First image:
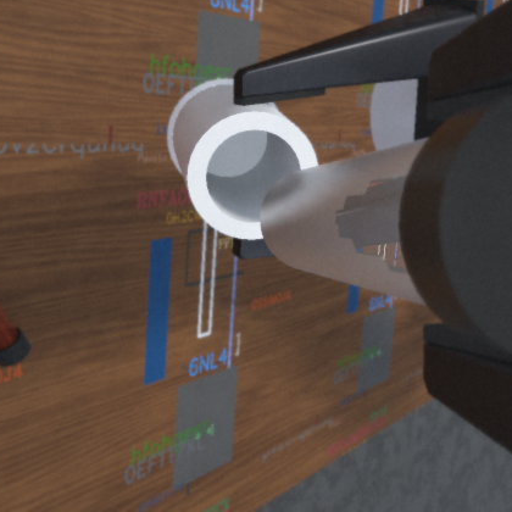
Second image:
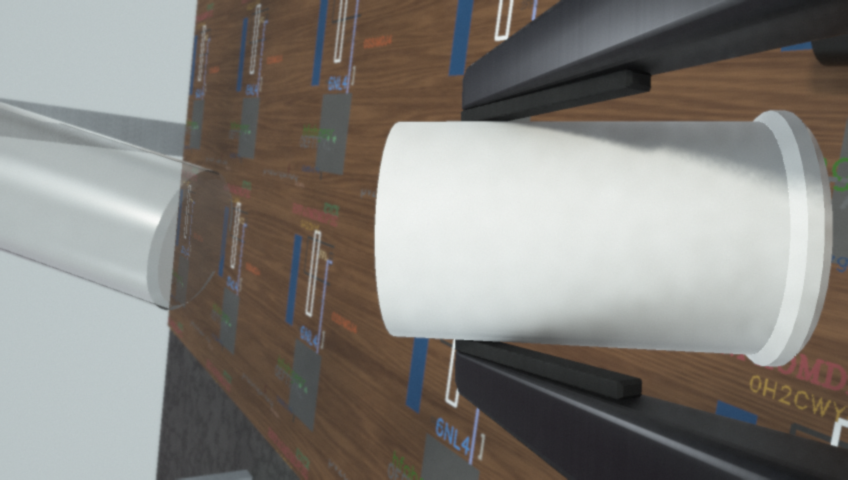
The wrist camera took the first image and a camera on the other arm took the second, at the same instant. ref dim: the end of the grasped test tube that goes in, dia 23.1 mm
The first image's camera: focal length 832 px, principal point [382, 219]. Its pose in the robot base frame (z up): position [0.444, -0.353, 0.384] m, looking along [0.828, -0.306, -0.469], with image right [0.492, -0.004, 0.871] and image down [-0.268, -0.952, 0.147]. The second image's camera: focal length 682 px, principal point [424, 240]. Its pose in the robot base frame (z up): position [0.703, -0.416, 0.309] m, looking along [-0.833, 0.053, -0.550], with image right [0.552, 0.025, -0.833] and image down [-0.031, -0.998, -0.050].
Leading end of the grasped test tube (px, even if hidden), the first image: [309, 219]
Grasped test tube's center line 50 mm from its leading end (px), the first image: [373, 220]
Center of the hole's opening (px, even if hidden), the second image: [400, 229]

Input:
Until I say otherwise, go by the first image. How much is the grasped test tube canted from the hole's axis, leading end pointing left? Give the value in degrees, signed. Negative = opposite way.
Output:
1
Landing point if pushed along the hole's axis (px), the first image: [283, 187]
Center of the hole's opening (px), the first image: [254, 176]

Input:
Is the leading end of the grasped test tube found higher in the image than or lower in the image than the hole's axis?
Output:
Lower

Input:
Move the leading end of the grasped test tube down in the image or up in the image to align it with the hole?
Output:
Up

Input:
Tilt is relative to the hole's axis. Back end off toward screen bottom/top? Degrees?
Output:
Toward screen top, 16°
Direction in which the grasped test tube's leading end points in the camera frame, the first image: [-0.30, 0.00, 0.95]
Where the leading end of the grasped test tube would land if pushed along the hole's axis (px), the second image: [389, 248]
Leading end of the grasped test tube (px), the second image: [198, 242]
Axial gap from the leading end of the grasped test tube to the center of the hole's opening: 30.8 mm
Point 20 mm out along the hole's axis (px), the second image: [282, 226]
